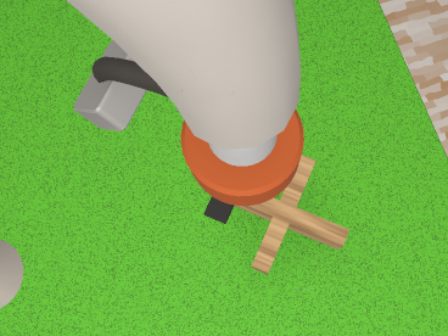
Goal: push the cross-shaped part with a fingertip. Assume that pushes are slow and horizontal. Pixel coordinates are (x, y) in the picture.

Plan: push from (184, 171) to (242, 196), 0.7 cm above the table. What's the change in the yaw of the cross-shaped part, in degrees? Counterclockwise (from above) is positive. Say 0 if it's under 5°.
0
